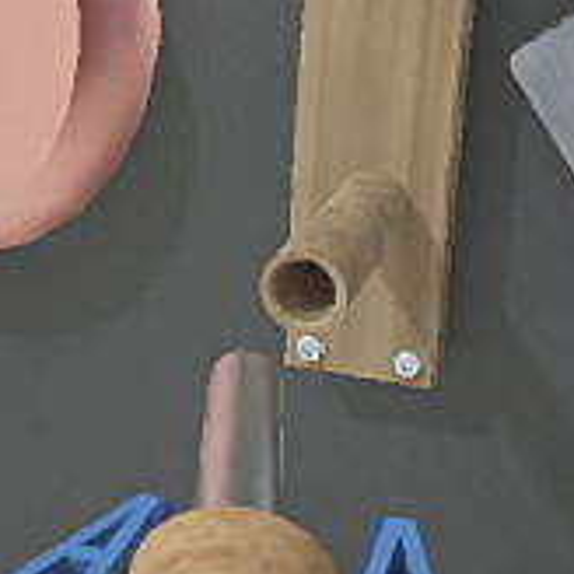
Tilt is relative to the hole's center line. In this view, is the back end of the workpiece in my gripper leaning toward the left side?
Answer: No
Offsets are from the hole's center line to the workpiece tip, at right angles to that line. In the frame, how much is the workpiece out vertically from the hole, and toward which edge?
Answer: 1.9 mm, toward the bottom edge
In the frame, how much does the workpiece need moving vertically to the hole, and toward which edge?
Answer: 1.9 mm, toward the top edge
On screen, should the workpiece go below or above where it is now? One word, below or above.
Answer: above
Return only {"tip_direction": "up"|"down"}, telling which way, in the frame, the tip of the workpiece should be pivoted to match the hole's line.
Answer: {"tip_direction": "down"}
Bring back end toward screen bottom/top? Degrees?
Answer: Toward screen top, 2°
